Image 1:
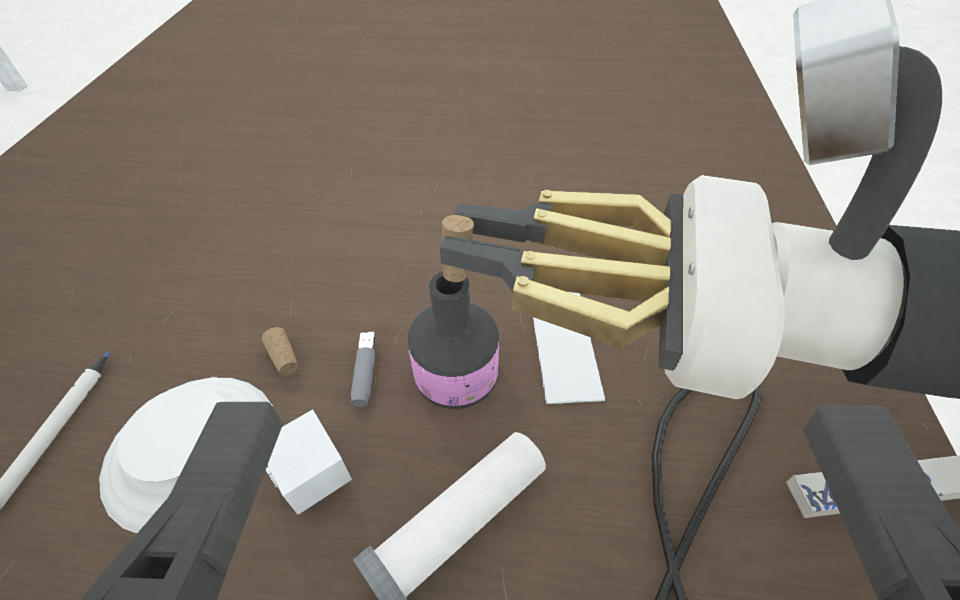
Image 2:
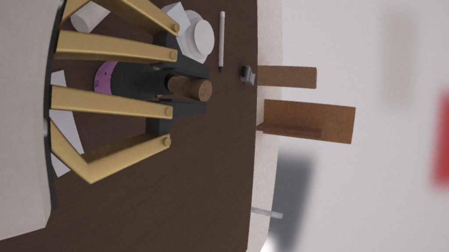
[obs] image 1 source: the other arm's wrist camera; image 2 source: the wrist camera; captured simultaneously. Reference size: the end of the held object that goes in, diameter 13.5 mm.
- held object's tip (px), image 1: (454, 274)
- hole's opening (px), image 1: (449, 284)
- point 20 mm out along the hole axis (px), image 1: (446, 255)
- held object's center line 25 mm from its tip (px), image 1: (457, 231)
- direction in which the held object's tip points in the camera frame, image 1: [-0.08, 0.76, 0.65]
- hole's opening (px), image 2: (170, 81)
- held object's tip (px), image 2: (173, 84)
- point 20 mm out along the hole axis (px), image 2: (191, 81)
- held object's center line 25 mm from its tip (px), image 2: (200, 90)
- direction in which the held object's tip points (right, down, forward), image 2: [-0.84, -0.27, 0.46]
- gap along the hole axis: 5.4 mm
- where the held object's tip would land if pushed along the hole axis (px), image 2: (167, 84)
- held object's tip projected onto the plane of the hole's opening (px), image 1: (455, 282)

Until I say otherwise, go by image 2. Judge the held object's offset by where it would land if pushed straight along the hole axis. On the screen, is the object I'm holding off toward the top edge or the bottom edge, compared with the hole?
bottom

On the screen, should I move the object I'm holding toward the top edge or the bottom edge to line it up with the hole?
top

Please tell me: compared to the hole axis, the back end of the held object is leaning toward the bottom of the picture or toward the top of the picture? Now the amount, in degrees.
down, 9 degrees

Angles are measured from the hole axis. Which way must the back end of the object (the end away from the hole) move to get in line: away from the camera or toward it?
Away from the camera

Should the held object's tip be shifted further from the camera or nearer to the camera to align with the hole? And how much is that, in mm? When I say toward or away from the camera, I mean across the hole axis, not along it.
further, 2.8 mm

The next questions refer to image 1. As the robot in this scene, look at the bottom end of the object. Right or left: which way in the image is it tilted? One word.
left

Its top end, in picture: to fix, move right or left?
left

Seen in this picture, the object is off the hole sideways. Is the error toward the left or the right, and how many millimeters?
Toward the right, 3.1 mm

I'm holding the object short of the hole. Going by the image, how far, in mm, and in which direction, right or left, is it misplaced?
3.1 mm, right
